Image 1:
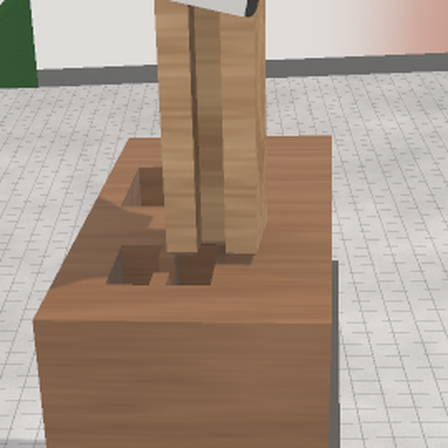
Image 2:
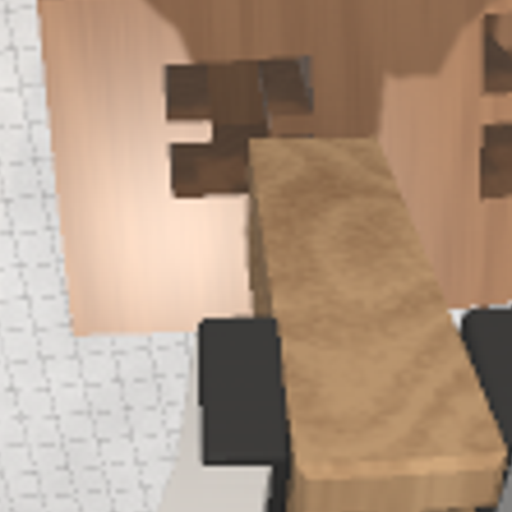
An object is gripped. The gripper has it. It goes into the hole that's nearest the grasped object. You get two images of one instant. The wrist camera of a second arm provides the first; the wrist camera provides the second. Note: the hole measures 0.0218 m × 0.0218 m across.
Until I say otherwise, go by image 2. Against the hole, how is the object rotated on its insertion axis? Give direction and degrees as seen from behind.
Clockwise 4°
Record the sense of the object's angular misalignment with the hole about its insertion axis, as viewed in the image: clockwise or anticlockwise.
clockwise
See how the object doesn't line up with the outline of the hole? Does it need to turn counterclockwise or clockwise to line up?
counterclockwise
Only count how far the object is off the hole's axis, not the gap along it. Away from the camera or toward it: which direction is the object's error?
Away from the camera.
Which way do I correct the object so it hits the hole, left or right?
left
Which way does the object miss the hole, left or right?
right
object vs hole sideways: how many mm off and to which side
8 mm, right
